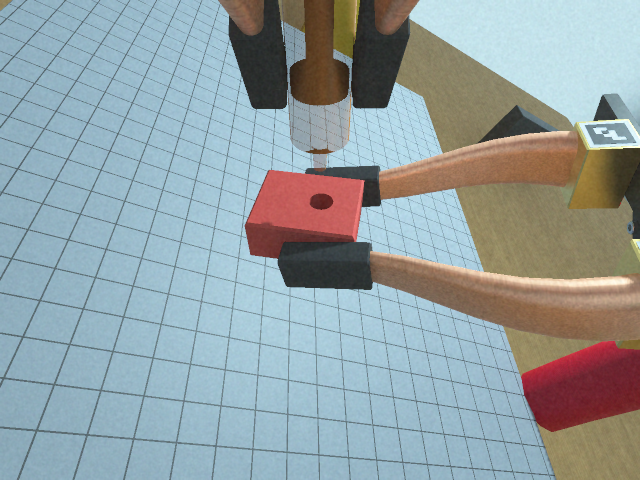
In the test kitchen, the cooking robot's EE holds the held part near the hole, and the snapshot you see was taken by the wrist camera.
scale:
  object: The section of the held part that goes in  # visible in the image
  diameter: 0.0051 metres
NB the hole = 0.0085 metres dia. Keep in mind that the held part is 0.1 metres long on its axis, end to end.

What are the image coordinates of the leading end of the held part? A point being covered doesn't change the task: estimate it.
[319, 167]
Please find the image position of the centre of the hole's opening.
[321, 201]
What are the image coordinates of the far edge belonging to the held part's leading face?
[319, 164]
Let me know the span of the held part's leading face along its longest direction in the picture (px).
12 px
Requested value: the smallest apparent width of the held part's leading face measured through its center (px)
7 px
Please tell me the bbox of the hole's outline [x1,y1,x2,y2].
[309, 193, 333, 209]
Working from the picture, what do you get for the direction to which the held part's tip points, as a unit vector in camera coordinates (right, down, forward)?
[0.00, 0.68, 0.74]
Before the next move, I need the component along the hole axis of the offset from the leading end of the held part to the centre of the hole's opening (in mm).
11.1 mm
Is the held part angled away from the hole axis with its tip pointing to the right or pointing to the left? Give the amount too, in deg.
0°
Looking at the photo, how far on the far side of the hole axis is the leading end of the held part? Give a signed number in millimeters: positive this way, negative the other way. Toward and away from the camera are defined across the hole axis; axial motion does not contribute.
4.5
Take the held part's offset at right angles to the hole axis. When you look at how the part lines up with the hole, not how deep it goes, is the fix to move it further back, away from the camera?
No
